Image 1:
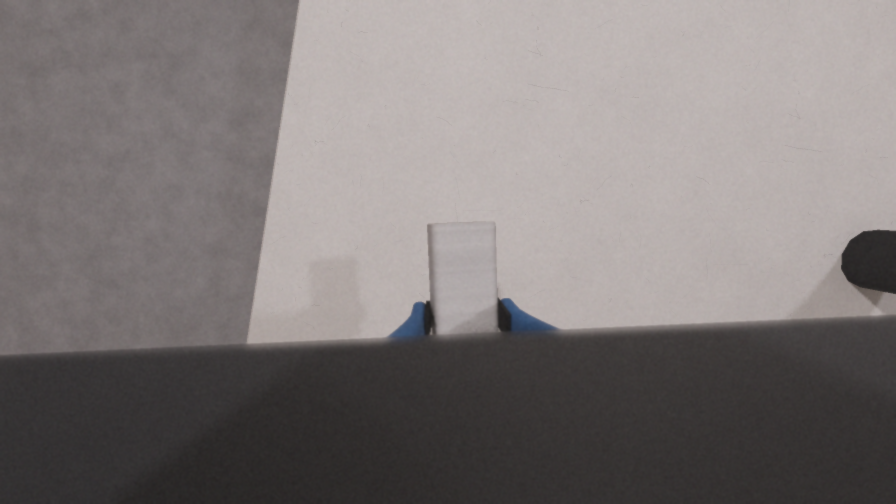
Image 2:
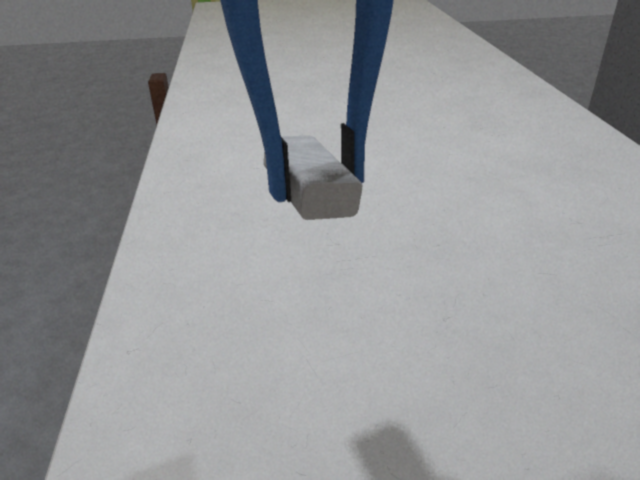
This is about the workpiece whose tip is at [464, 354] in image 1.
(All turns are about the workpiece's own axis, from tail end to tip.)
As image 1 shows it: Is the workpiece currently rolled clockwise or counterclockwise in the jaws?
counterclockwise
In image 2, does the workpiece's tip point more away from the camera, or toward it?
toward
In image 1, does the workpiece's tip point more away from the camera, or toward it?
away
